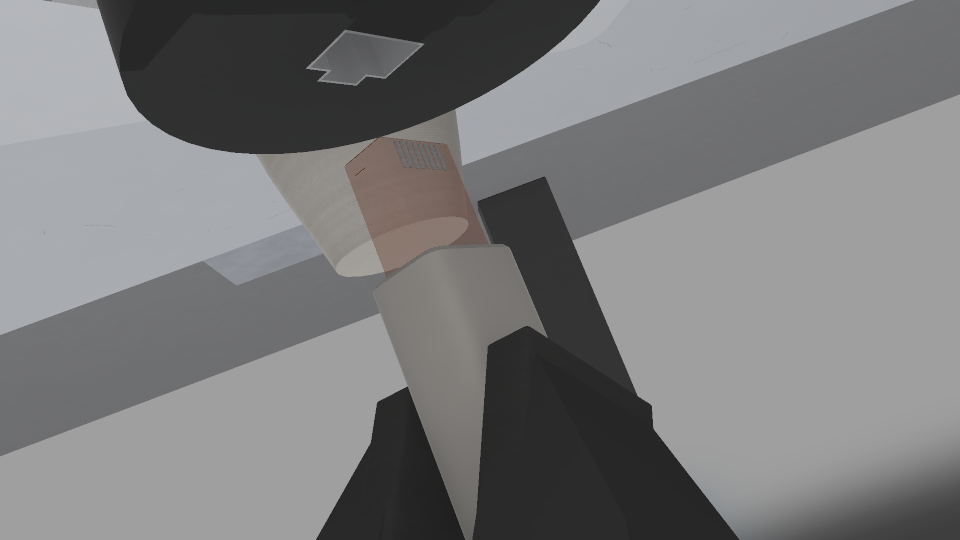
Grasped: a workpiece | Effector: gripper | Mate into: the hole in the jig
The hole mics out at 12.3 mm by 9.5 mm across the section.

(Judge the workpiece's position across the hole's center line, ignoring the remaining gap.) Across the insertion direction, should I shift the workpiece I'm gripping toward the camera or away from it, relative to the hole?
I should shift it toward the camera.
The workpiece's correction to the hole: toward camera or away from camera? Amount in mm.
Toward camera, 0.6 mm.
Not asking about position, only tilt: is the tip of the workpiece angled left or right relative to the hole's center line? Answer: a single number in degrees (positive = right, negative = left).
-1
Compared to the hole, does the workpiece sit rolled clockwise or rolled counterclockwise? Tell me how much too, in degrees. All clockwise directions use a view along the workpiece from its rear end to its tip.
2° clockwise
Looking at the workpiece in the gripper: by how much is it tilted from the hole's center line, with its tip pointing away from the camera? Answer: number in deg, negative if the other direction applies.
+2
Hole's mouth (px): (366, 55)
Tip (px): (396, 153)
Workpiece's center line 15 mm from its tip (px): (440, 265)
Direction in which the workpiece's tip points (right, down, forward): [-0.37, -0.90, 0.24]
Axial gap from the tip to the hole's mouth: 13.0 mm
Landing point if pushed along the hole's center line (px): (360, 60)
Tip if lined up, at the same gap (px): (402, 149)
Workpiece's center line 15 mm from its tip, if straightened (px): (439, 267)
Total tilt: 2°
